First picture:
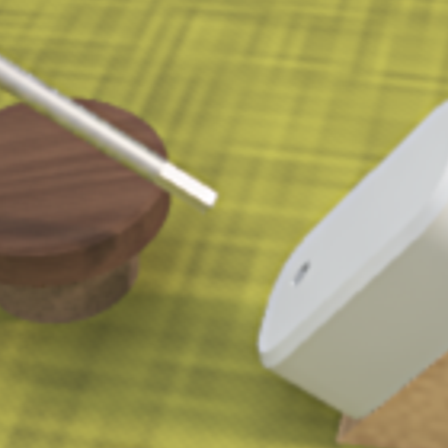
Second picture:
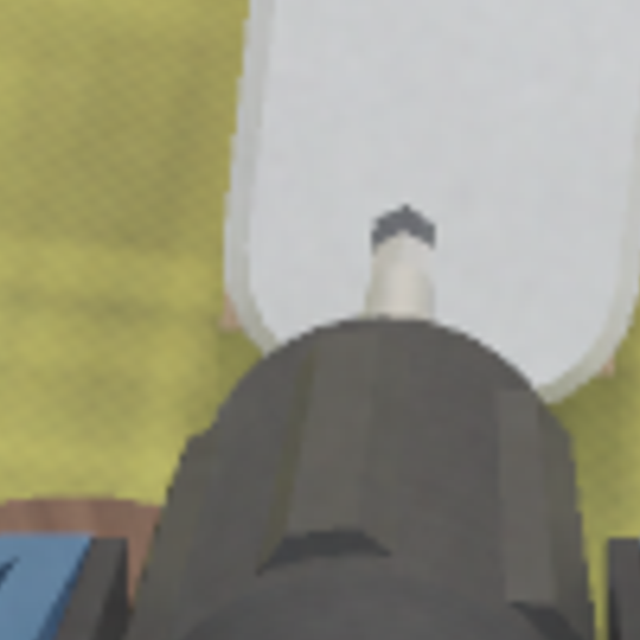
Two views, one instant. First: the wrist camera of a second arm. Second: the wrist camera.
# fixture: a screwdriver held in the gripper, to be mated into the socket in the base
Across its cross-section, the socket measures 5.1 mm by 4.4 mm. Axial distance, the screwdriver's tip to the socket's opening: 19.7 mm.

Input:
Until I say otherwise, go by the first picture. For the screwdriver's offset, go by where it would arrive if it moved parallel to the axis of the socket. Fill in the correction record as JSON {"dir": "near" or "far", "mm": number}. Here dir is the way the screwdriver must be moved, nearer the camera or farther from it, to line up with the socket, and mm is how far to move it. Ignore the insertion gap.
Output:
{"dir": "far", "mm": 1.8}
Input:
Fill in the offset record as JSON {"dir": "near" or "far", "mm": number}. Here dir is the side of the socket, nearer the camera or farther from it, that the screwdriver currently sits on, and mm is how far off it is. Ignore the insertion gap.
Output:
{"dir": "near", "mm": 1.8}
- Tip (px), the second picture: (403, 263)
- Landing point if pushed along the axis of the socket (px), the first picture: (309, 265)
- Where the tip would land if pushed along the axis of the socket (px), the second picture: (408, 203)
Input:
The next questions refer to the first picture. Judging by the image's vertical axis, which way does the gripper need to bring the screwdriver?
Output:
Down
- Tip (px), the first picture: (210, 203)
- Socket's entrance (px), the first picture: (301, 273)
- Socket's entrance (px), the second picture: (403, 239)
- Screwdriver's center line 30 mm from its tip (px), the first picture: (53, 105)
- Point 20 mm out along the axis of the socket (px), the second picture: (397, 304)
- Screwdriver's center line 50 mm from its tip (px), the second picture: (385, 482)
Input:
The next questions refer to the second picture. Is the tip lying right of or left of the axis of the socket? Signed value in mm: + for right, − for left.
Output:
+0.4
